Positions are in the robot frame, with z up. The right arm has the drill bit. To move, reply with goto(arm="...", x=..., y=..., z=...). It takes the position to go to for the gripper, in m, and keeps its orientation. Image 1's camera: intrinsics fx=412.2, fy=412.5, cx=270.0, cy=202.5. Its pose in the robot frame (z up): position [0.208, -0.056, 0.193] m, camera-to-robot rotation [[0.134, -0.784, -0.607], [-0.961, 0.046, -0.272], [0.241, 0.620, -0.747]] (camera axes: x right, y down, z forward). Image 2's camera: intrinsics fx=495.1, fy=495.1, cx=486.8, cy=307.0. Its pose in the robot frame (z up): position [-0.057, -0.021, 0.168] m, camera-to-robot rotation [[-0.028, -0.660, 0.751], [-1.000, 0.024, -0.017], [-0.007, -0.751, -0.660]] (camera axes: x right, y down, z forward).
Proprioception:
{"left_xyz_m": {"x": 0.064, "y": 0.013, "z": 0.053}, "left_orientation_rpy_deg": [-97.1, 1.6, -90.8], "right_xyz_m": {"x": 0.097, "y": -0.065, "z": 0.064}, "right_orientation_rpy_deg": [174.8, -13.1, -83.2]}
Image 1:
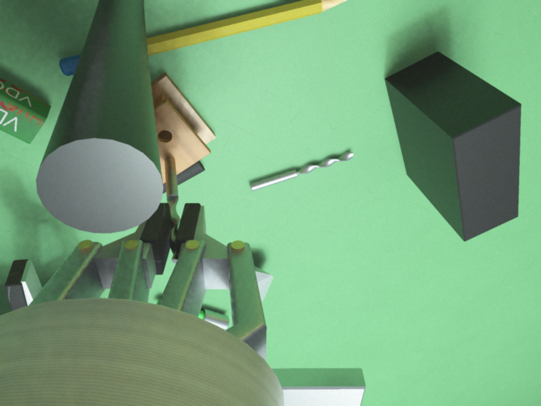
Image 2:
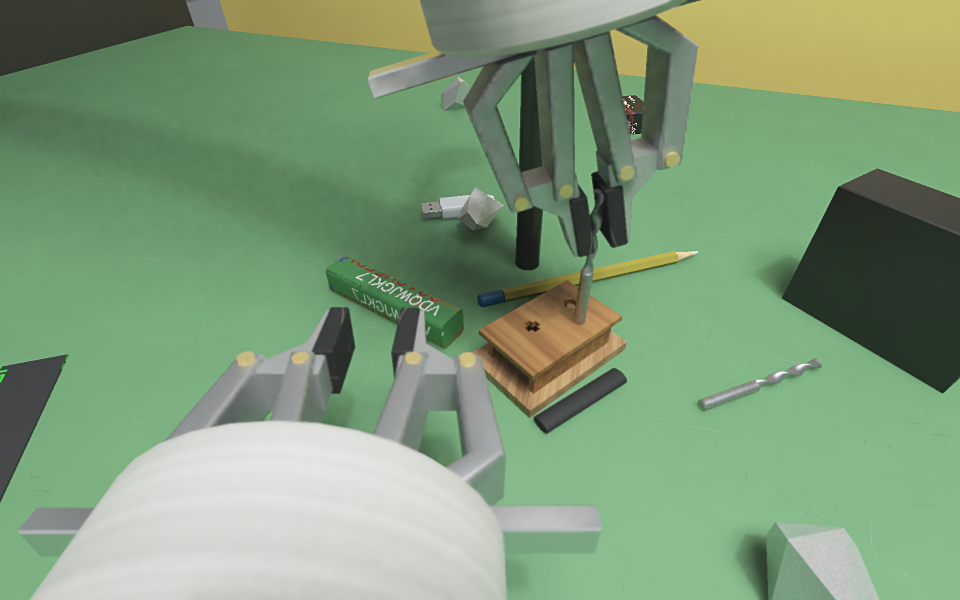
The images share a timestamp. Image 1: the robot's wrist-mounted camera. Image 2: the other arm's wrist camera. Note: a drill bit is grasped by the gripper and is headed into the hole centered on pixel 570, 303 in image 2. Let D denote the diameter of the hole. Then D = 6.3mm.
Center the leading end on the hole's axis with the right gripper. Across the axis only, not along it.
goto(arm="right", x=0.109, y=-0.063, z=0.064)

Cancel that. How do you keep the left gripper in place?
goto(arm="left", x=0.064, y=0.013, z=0.053)
